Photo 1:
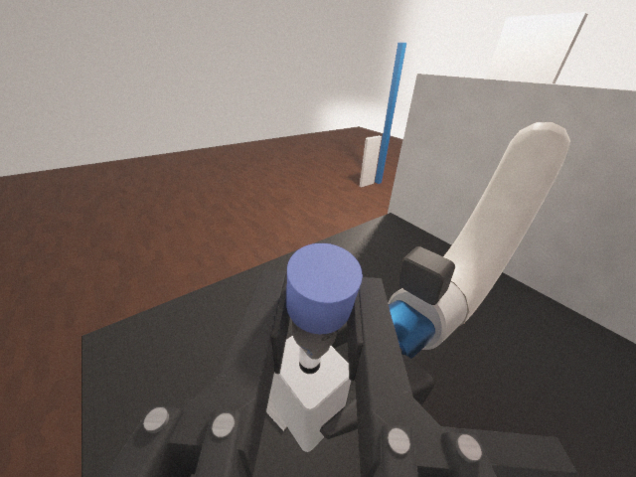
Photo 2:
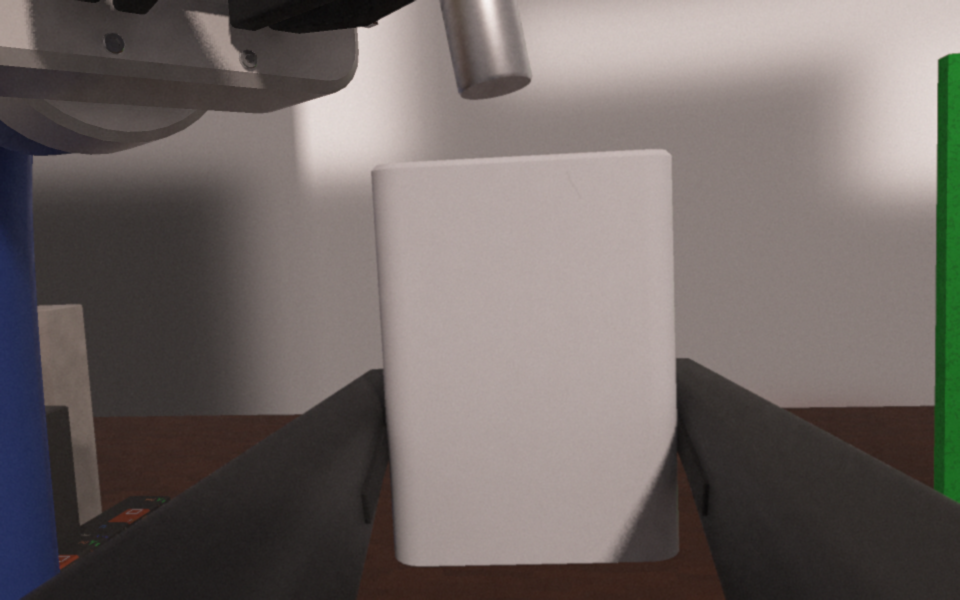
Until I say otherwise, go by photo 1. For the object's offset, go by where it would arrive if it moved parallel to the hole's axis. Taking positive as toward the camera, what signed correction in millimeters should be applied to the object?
-3.4 mm

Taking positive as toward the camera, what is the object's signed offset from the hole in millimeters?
+3.4 mm

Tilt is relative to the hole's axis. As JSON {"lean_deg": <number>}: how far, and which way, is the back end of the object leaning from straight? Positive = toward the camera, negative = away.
{"lean_deg": 10}

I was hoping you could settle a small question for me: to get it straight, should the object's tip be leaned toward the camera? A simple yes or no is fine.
Yes

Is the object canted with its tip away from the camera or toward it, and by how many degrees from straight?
Tip away from the camera, 10°

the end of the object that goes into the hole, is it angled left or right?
left

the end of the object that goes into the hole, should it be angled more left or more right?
right

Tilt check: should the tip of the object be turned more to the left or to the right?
right
